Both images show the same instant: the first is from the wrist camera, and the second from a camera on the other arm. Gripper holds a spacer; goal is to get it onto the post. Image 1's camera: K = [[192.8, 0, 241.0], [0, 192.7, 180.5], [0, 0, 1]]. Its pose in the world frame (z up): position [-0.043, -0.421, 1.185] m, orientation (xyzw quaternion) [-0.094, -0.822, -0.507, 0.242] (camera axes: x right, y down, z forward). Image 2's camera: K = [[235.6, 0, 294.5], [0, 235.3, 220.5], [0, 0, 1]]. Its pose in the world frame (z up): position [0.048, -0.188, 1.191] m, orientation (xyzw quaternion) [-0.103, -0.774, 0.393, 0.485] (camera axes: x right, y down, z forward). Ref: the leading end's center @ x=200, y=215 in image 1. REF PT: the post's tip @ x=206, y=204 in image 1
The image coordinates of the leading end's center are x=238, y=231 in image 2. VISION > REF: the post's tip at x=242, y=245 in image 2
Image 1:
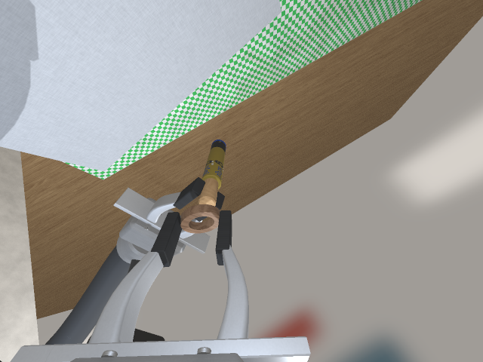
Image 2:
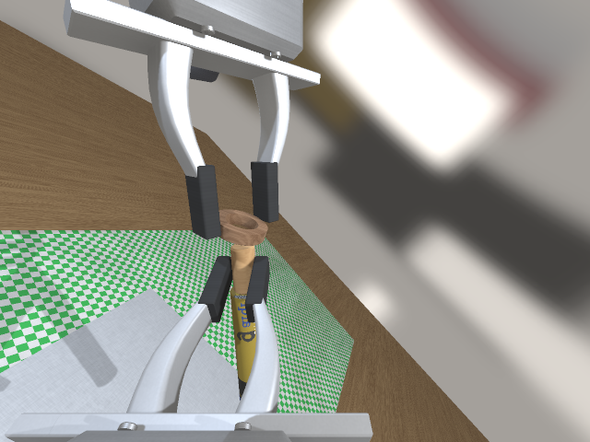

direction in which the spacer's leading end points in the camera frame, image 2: [-0.34, 0.88, 0.32]
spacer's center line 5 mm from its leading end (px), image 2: x=241, y=224
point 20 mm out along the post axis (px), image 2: x=240, y=214
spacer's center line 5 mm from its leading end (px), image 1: x=201, y=221
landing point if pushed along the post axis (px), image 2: x=240, y=248
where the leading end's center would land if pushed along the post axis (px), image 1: x=202, y=206
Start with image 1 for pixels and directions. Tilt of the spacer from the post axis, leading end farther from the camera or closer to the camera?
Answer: closer
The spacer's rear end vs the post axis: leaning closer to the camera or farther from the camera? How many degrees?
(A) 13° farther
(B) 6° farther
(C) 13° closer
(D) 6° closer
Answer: A
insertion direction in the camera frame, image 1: [-0.02, -0.54, 0.84]
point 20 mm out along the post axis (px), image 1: x=203, y=221
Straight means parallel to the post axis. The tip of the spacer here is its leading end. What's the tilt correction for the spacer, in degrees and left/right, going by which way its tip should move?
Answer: 16° right
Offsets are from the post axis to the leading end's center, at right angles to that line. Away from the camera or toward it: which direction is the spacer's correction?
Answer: Toward the camera.
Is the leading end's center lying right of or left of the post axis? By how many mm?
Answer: left, 3 mm
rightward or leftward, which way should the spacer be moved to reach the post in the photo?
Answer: rightward
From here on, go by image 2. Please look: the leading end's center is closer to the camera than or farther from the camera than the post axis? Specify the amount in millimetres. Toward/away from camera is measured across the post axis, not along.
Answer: closer, 4 mm
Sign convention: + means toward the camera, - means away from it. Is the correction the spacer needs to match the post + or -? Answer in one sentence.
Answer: The correction is -.
